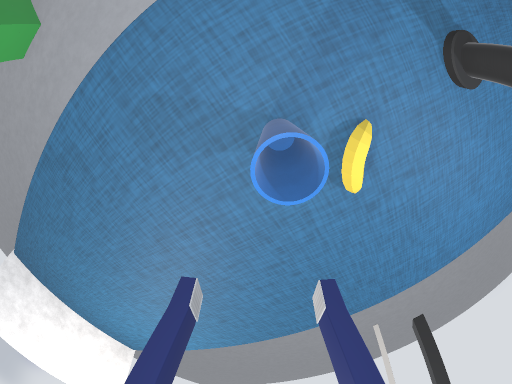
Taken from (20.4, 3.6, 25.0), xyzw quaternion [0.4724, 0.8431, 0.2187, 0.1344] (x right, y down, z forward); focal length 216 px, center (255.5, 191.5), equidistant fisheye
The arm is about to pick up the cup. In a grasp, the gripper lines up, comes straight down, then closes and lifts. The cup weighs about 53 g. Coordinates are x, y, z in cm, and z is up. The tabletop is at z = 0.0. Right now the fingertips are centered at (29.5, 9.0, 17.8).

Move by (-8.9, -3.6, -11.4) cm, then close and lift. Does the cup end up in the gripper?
No.

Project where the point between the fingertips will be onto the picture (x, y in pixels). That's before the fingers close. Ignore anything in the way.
(278, 92)

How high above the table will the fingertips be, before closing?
6.4 cm

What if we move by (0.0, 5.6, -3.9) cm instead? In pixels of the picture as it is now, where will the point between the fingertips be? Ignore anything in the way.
(317, 269)

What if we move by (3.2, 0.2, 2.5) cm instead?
(233, 345)

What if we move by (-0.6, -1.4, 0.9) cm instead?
(239, 291)

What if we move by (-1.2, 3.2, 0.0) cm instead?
(314, 294)

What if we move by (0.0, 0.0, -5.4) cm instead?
(258, 231)

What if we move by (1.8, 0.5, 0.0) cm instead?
(249, 305)

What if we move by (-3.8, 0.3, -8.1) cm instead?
(287, 179)

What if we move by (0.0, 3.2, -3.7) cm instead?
(295, 261)
